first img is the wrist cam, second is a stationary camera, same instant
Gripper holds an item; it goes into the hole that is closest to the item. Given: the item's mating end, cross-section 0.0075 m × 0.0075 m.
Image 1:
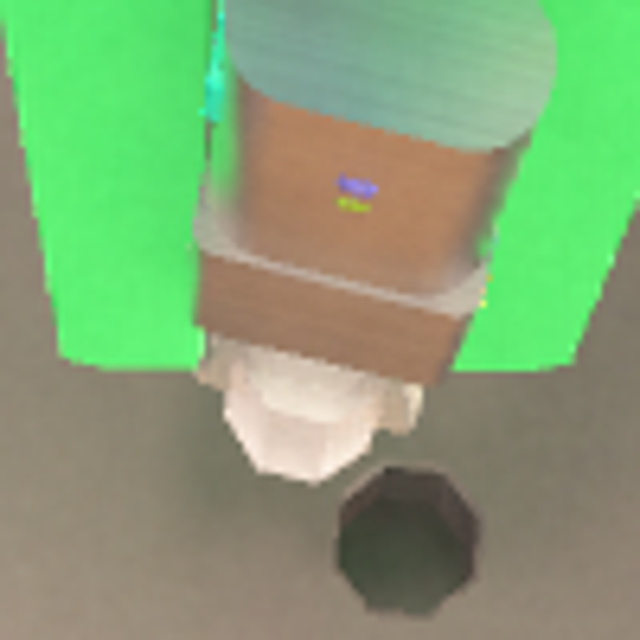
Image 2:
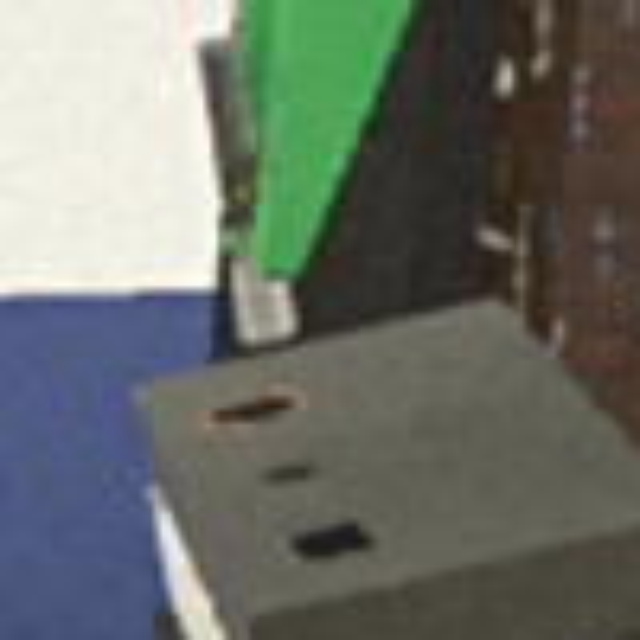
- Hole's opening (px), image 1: (407, 539)
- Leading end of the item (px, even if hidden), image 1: (302, 404)
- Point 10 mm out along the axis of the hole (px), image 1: (422, 493)
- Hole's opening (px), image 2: (289, 473)
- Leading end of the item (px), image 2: (268, 333)
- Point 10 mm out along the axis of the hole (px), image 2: (275, 404)
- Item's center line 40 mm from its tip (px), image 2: (217, 51)
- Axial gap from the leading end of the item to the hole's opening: 18 mm
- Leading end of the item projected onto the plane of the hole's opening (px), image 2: (292, 458)
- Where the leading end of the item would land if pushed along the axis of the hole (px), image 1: (289, 498)
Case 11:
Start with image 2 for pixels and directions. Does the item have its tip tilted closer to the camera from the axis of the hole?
No
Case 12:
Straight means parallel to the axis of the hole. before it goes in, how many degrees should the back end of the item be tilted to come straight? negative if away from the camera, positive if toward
-2°
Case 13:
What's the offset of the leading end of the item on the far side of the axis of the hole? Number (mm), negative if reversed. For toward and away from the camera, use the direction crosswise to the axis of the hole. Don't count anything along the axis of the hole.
7
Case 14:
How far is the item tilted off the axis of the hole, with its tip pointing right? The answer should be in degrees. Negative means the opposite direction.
-1
